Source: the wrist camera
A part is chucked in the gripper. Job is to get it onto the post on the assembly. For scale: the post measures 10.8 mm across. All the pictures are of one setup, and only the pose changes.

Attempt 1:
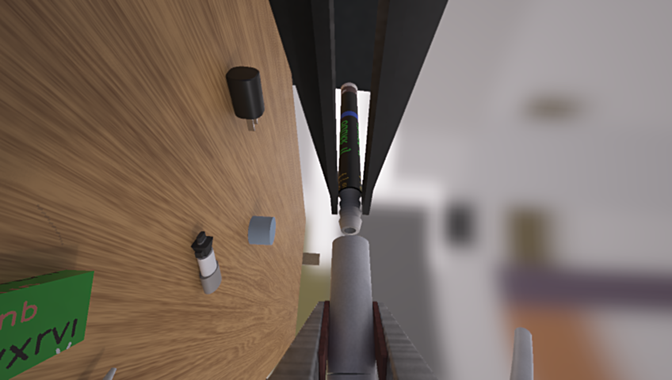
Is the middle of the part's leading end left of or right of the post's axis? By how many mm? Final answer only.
0.0 mm
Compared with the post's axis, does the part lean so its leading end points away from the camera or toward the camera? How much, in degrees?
0°
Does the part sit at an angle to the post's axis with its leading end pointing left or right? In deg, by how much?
0°
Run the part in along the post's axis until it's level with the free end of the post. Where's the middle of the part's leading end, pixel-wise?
(350, 230)
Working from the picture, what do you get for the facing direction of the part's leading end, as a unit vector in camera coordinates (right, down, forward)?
[0.03, -0.79, 0.61]

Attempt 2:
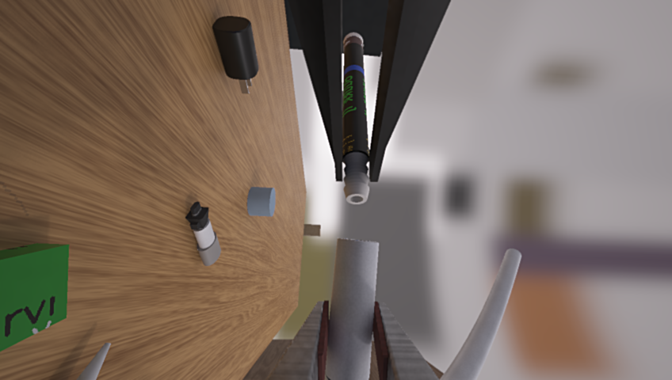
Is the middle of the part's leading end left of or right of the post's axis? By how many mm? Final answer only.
right, 0.1 mm
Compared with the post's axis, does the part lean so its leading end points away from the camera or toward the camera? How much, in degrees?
toward, 21°
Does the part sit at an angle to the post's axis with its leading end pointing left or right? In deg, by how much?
right, 6°
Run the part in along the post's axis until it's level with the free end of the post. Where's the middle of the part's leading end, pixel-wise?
(357, 203)
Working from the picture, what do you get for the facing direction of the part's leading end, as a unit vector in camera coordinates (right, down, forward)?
[0.10, -0.98, 0.17]

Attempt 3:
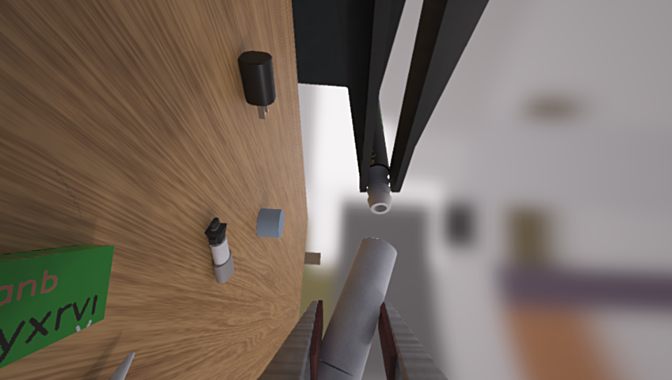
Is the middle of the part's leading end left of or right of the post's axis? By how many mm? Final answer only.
left, 2.3 mm
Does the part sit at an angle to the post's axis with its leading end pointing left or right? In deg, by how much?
right, 21°
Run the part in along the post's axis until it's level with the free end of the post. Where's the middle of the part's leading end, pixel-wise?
(376, 221)
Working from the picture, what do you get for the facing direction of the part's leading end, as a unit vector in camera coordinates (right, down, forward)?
[0.39, -0.73, 0.56]

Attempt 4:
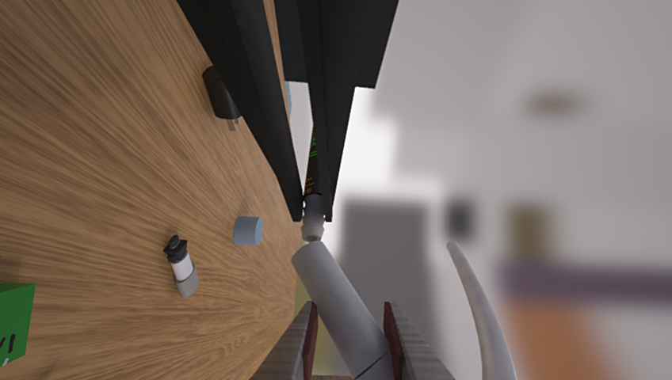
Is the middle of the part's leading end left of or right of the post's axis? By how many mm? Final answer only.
left, 1.2 mm
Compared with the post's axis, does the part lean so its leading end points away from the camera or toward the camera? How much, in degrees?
away, 7°
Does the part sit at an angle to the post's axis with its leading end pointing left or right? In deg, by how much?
left, 33°
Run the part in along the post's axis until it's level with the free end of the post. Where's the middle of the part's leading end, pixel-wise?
(309, 239)
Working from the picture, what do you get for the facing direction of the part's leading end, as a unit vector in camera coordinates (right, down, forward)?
[-0.53, -0.66, 0.53]
